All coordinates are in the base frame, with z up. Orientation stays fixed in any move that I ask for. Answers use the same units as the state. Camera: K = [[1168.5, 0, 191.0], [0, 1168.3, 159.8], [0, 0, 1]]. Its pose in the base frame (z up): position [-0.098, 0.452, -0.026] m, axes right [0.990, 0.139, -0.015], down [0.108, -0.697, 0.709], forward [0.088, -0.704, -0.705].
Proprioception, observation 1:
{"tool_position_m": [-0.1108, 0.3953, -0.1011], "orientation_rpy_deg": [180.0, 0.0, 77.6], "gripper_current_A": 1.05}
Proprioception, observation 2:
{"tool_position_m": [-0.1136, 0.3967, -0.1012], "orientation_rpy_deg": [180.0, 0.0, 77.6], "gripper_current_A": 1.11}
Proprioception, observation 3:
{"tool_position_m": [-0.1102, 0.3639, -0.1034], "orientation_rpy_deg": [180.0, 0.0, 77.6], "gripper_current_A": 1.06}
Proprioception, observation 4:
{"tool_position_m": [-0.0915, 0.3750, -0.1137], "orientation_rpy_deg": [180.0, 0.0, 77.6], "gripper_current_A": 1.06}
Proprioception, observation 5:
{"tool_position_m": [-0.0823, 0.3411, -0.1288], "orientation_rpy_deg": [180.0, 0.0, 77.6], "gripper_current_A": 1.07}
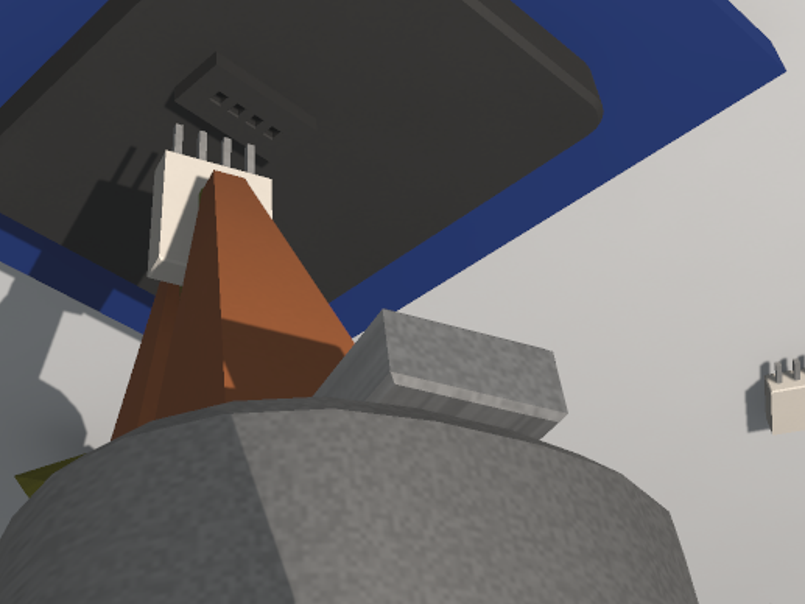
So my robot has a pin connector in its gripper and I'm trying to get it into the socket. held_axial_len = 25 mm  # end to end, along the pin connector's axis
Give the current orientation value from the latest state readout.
[180.0, 0.0, 77.6]
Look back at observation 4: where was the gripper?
[-0.0915, 0.3750, -0.1137]
